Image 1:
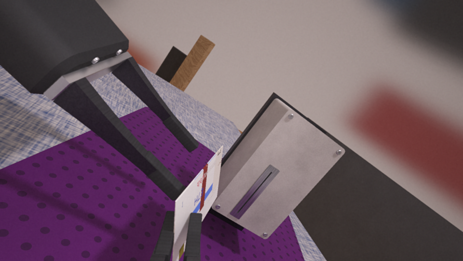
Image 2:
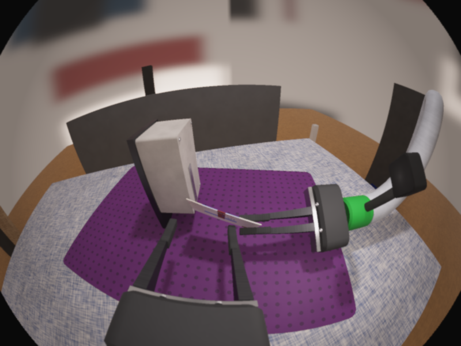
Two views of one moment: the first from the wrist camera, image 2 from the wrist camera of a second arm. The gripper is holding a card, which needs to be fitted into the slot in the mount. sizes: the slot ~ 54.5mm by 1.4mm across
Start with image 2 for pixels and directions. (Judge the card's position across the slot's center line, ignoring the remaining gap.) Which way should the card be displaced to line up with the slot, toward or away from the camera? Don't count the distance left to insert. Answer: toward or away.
away

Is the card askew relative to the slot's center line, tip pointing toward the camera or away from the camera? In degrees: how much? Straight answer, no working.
2.5° away

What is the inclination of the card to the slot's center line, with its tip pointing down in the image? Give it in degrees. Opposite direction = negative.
-19.8

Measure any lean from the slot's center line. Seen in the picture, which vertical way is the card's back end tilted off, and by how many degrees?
Down, 19.8°

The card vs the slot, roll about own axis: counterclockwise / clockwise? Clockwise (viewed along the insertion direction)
counterclockwise

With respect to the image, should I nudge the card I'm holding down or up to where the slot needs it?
up

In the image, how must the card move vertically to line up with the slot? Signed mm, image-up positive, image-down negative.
+28 mm
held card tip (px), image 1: [219, 172]
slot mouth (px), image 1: [254, 193]
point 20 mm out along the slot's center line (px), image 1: [257, 205]
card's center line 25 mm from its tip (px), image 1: [209, 186]
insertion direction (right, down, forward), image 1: [-0.06, -0.31, 0.95]
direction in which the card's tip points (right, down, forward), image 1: [0.28, -0.32, 0.90]
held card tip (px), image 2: [190, 204]
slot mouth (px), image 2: [193, 184]
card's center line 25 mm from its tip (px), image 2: [208, 211]
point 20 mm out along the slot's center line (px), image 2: [207, 184]
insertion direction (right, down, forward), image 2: [-1.00, 0.02, 0.00]
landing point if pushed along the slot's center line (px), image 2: [187, 204]
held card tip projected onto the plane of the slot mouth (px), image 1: [219, 170]

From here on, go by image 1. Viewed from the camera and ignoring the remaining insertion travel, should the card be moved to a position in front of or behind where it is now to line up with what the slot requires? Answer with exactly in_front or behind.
behind

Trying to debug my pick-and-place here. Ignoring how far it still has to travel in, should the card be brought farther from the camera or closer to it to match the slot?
Farther

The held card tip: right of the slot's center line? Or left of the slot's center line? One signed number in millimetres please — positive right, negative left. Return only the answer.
-29

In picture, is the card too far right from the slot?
No
